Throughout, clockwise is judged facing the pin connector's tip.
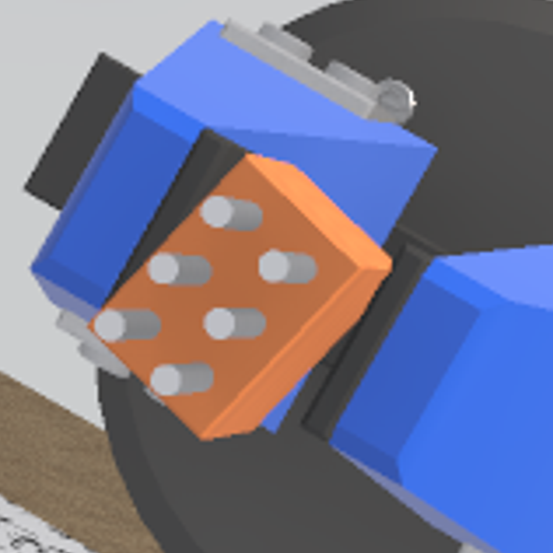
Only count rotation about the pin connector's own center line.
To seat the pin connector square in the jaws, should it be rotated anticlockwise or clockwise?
anticlockwise
